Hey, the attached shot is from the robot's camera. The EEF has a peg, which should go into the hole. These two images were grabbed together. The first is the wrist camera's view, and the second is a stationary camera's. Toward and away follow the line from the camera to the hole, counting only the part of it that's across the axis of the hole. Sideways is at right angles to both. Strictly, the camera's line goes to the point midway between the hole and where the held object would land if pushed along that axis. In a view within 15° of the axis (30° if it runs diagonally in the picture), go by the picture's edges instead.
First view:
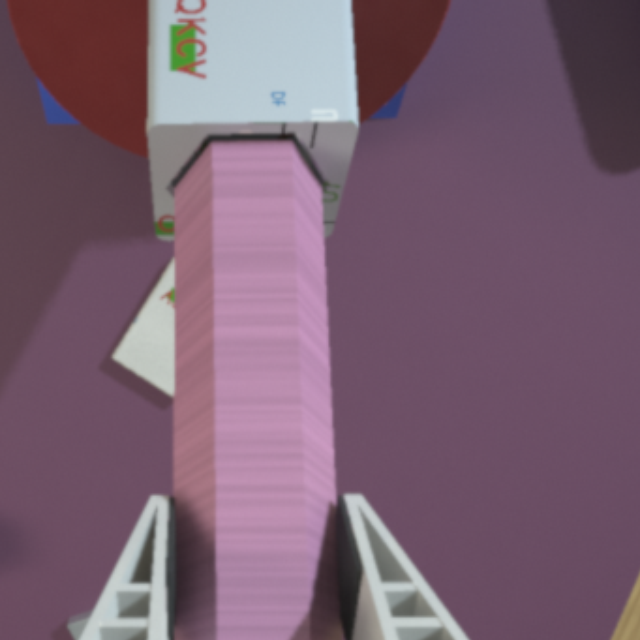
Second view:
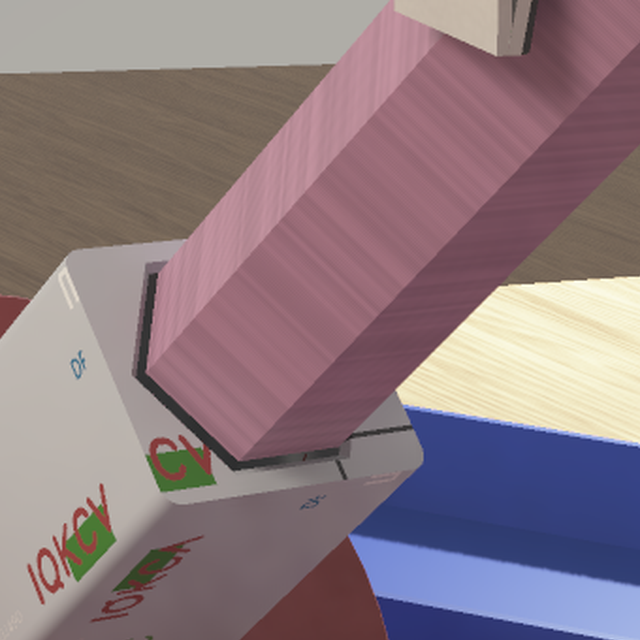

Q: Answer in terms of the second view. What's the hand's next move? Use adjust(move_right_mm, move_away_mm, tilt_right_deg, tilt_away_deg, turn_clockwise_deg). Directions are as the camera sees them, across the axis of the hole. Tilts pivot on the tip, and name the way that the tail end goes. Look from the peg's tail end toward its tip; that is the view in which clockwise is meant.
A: adjust(0.0, 0.0, 0, 0, 0)
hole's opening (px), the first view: (247, 187)
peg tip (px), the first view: (247, 187)
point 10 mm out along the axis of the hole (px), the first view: (248, 233)
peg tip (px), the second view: (248, 360)
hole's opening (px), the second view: (247, 360)
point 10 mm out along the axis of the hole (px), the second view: (291, 313)
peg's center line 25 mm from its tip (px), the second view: (360, 238)
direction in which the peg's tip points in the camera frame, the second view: [-0.48, 0.49, 0.73]
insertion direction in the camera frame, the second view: [-0.48, 0.49, 0.73]
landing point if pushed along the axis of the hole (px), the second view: (248, 360)
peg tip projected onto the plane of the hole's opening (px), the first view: (247, 187)
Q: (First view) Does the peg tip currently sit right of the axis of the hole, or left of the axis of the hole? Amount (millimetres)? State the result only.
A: 0 mm
